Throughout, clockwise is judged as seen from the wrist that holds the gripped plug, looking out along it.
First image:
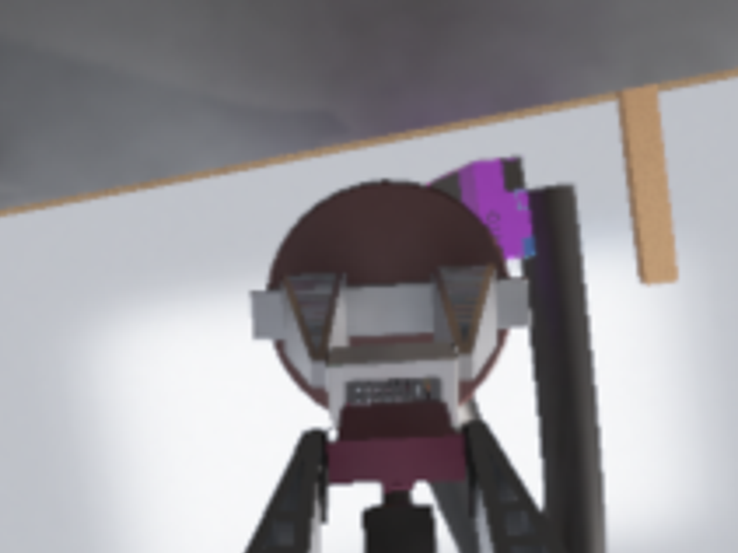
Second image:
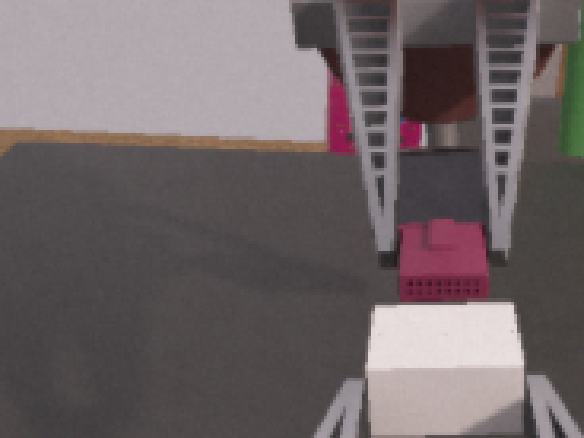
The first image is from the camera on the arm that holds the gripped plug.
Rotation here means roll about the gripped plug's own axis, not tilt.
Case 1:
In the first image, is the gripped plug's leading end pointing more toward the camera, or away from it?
away
